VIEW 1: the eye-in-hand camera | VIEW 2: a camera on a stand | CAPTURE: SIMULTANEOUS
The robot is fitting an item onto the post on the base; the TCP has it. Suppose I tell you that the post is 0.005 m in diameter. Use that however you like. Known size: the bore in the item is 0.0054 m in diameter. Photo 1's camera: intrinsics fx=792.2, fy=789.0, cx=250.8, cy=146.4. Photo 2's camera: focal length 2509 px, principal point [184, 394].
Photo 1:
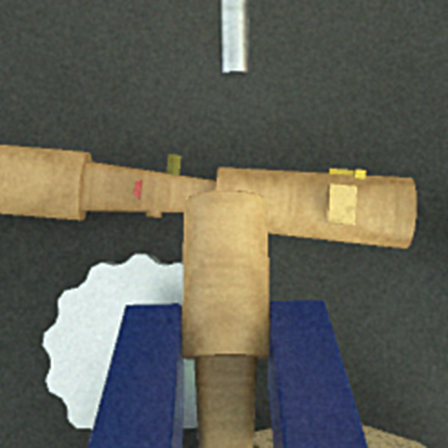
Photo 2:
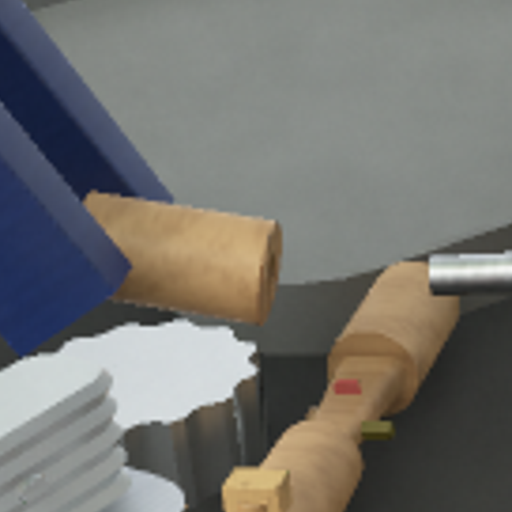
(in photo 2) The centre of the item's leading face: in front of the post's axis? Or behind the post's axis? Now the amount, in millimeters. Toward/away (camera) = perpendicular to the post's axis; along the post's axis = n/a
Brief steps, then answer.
Photo 2: leading end at [270, 273], post at [432, 276]
Photo 1: leading end at [225, 201], post at [235, 74]
Let g be the gap along the axis, d the offset away from photo 2's camera, and s the offset downward in photo 2
s ≈ -1.1 mm
In photo 2 it looks 20.7 mm out along the axis: 0.98 g - 0.18 d = 20.7
In photo 1 it looks -1.9 mm across the axis (right is positive): -0.92 d + 0.38 s = -1.9
Solving: g = 21.4 mm, d = 1.6 mm
Answer: 1.6 mm behind

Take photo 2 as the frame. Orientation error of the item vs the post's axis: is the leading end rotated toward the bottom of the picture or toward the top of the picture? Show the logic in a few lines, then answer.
Leading end at [270, 273]
10 mm back along its center line: [195, 261]
If it were straight, that would be at [196, 276]
The difference has a component of 15.4 px toward the top of the picture
At about 7.76 px/mm, that's 15.4 / 7.76 = 2.0 mm
Its tail end leans asin(2.0 / 10) = 12° that way, so its leading end points toward the bottom of the picture
Answer: down

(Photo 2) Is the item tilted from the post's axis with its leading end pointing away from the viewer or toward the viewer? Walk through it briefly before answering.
Leading end at [270, 273]
10 mm back along its center line: [195, 261]
If it were straight, that would be at [196, 276]
The difference has a component of 1.4 px toward the viewer
At about 2.08 px/mm, that's 1.4 / 2.08 = 0.7 mm
Its tail end leans asin(0.7 / 10) = 4° that way, so its leading end points away from the viewer
Answer: away
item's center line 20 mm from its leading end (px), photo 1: [225, 325]
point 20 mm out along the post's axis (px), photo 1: [237, 193]
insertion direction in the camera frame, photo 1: [-0.02, -0.99, 0.13]
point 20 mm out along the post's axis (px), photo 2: [278, 282]
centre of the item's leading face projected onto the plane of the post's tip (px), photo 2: [434, 267]
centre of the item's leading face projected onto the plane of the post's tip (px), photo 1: [223, 73]
